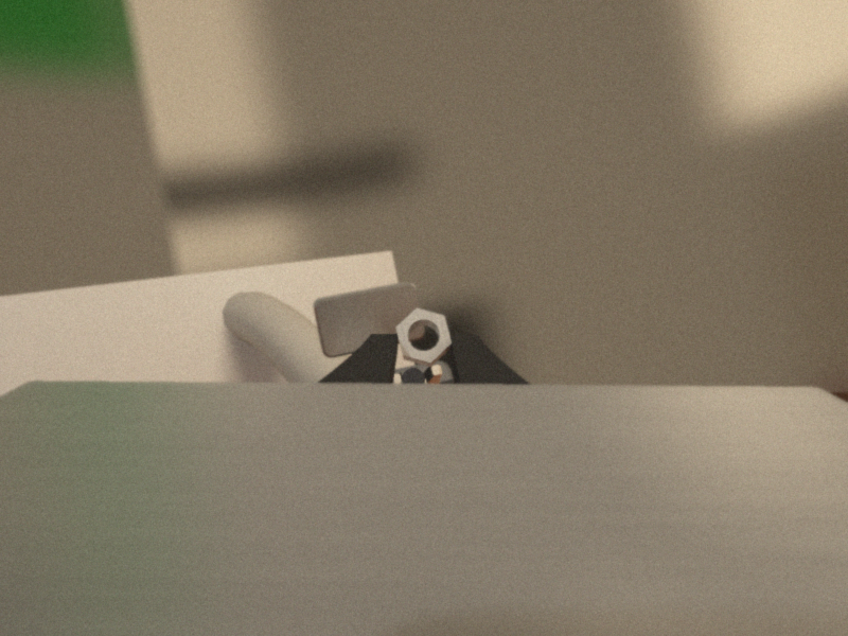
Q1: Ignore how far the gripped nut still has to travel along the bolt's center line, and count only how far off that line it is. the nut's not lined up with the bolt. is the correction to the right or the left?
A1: to the left
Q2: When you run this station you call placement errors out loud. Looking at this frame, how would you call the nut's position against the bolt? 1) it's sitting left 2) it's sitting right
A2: 2
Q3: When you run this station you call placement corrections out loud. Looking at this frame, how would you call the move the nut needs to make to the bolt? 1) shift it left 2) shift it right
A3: 1
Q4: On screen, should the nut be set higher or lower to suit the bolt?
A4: lower
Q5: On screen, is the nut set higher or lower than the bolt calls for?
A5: higher
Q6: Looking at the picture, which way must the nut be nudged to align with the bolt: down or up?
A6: Down
